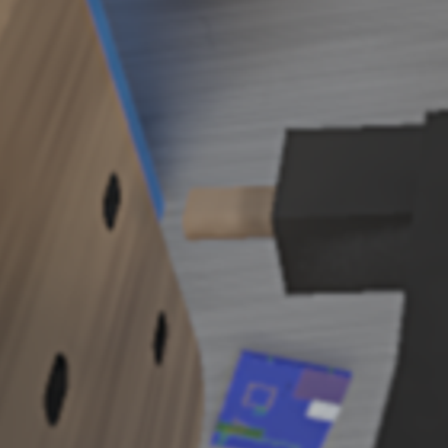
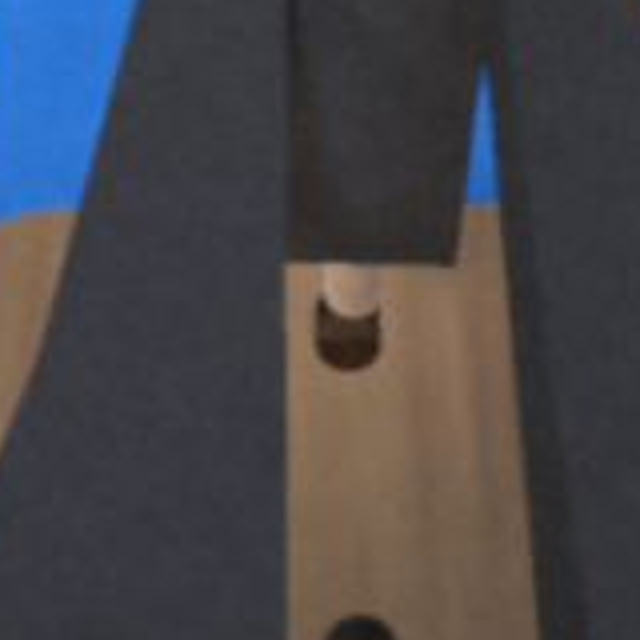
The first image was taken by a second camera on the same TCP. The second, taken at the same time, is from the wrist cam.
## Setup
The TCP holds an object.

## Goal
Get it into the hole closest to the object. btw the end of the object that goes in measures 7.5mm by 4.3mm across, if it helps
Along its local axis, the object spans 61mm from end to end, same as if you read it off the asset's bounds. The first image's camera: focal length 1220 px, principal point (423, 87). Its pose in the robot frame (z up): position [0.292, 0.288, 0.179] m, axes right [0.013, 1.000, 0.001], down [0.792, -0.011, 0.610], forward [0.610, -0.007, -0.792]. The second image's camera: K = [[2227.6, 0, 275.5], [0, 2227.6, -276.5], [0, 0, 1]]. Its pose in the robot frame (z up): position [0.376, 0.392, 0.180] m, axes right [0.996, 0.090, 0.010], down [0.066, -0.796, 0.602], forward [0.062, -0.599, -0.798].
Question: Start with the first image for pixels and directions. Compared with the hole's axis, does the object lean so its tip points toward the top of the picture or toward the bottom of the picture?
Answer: up

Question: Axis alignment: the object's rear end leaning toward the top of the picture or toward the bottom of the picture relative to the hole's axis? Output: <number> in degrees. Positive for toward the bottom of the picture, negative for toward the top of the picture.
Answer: +2

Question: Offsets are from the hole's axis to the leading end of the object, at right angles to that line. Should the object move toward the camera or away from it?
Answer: away

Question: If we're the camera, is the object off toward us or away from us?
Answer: toward us

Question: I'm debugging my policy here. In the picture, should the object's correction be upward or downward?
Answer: Upward

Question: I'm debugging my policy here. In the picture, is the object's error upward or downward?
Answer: Downward

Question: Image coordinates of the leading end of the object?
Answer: (189, 214)

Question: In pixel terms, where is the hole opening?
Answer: (112, 201)

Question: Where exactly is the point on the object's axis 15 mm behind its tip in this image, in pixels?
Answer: (311, 210)

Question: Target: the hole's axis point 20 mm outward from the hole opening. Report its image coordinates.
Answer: (270, 188)

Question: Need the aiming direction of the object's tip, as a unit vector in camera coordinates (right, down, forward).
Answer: [-1.00, 0.04, 0.06]

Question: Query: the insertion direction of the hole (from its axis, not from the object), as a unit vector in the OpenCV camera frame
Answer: [-0.99, 0.08, 0.06]

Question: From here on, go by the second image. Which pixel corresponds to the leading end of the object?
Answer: (352, 278)

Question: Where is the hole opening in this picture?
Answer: (347, 328)

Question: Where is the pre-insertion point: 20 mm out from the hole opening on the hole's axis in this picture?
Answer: (352, 157)

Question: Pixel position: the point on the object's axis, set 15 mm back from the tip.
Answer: (364, 146)

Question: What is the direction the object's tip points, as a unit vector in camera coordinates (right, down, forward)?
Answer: [-0.04, 0.79, 0.62]

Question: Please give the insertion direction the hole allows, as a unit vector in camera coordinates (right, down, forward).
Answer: [0.00, 0.80, 0.60]

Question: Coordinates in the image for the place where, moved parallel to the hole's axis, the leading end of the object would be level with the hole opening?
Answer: (349, 363)

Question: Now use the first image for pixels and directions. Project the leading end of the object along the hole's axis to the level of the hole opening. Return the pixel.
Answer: (106, 220)
